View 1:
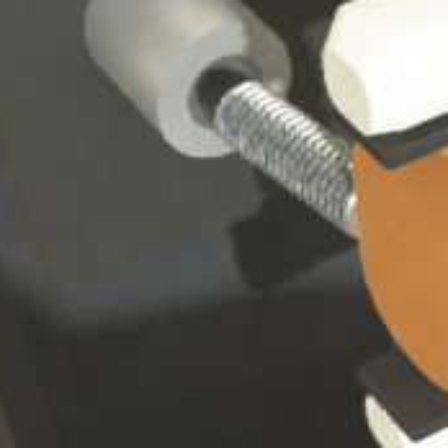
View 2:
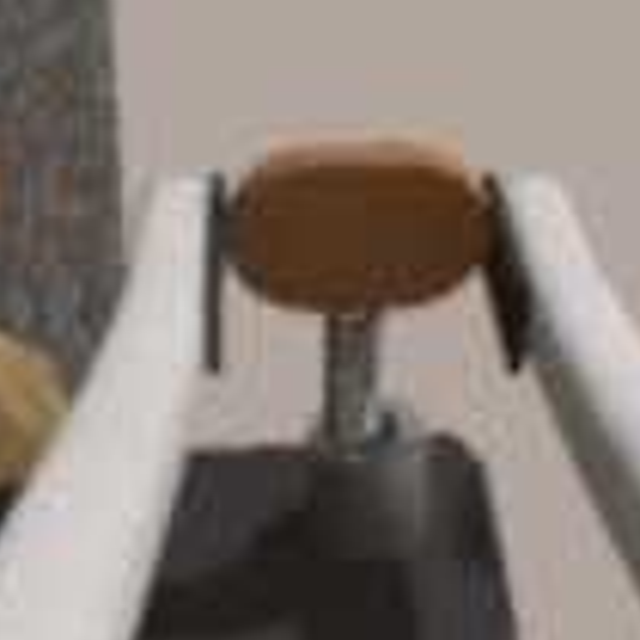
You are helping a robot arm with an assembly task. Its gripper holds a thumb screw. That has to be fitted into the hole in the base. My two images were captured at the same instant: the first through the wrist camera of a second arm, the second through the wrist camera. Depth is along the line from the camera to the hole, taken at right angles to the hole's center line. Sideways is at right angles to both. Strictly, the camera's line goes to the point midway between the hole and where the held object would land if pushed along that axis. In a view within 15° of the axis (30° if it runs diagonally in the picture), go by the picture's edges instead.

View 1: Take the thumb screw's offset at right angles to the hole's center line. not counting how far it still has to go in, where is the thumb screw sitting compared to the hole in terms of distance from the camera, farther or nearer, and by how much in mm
farther, 2 mm
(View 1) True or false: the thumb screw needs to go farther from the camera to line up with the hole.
False
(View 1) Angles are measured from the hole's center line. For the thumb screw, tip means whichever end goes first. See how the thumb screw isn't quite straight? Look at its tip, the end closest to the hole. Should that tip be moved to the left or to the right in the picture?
Right
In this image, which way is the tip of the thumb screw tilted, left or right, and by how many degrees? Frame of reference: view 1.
Left, 7 degrees
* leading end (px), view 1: (241, 112)
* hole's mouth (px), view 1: (225, 92)
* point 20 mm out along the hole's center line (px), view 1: (356, 224)
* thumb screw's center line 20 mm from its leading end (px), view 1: (394, 221)
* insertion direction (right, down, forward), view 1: [-0.58, -0.61, 0.54]
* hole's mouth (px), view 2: (365, 427)
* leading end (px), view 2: (348, 425)
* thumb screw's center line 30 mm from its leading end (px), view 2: (357, 195)
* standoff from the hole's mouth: 1 mm
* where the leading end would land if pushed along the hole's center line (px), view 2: (349, 433)
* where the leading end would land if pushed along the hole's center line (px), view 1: (235, 105)
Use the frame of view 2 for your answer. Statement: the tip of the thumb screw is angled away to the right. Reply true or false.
false
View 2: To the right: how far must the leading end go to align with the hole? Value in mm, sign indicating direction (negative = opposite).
2
